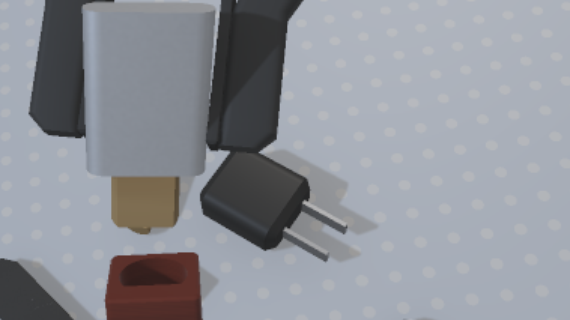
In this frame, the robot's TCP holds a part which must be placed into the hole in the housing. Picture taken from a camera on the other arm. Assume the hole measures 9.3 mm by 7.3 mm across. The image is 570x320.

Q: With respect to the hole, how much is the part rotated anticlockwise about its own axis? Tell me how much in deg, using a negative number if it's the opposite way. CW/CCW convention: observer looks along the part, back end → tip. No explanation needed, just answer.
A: 4

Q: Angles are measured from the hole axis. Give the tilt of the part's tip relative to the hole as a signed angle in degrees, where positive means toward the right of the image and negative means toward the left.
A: -6°

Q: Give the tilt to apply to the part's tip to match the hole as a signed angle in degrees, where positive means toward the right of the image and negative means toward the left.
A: +6°

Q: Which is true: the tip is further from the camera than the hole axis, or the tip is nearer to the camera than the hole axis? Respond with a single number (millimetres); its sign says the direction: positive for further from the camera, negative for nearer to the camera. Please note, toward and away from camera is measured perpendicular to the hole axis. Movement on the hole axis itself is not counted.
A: 2

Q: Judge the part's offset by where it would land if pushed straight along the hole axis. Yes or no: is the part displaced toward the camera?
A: No

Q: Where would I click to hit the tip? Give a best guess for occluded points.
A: (144, 219)

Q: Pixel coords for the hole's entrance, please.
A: (153, 274)

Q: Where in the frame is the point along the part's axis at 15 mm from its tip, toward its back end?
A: (146, 113)

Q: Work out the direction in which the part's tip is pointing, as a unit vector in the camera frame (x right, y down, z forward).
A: [-0.01, 0.92, 0.38]

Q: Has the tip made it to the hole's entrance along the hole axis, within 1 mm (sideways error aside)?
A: no

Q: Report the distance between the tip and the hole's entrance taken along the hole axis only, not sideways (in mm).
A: 8

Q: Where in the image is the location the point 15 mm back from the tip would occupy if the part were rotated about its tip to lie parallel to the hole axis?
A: (135, 114)

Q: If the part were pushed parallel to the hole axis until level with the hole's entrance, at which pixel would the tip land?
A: (149, 269)

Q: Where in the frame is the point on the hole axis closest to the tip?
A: (148, 224)
